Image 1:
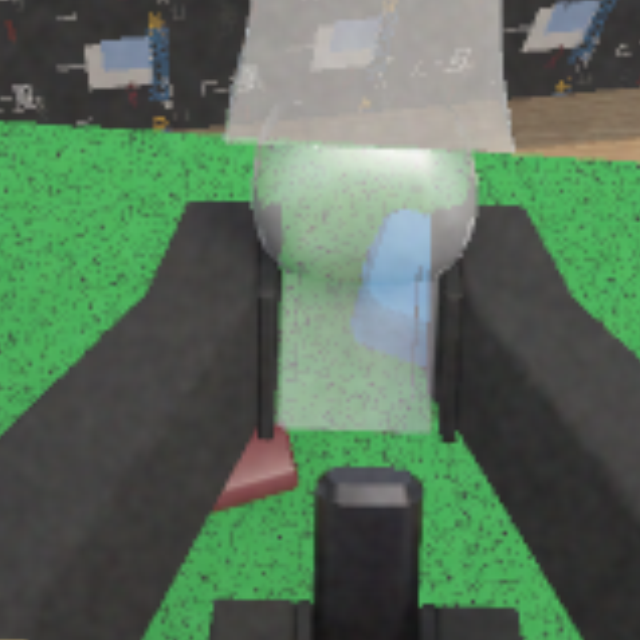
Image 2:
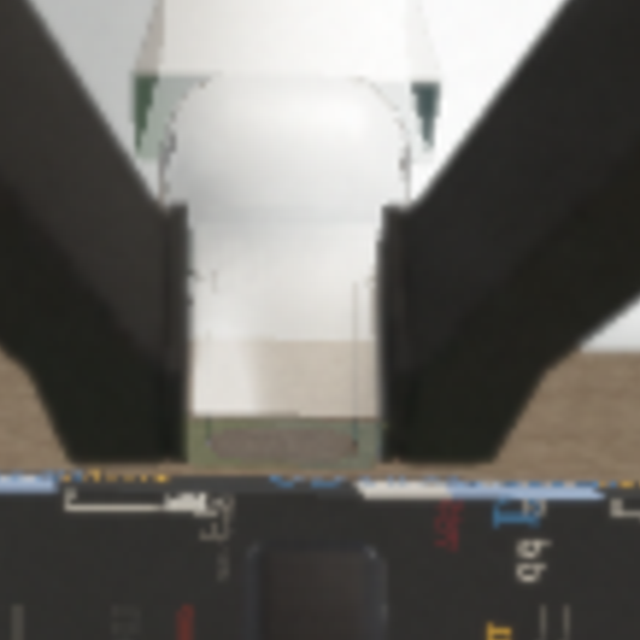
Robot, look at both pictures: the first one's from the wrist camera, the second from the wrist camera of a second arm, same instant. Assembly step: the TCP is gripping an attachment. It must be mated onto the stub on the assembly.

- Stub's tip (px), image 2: (310, 547)
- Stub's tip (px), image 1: (369, 475)
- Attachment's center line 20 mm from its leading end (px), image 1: (361, 217)
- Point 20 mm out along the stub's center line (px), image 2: (306, 311)
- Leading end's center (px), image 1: (352, 402)
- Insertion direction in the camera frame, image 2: [0.01, 0.83, -0.56]
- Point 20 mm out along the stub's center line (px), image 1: (376, 296)
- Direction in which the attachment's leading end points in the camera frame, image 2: [-0.01, 0.83, -0.56]
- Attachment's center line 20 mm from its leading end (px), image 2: (284, 223)
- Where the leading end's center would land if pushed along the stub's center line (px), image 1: (350, 475)

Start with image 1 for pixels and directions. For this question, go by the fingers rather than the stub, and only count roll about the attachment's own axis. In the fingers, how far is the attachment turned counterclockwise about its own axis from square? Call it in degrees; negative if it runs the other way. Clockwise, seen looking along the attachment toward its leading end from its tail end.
+0.2
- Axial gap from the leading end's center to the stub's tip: 8.3 mm
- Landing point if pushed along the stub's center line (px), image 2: (283, 547)
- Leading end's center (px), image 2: (282, 444)
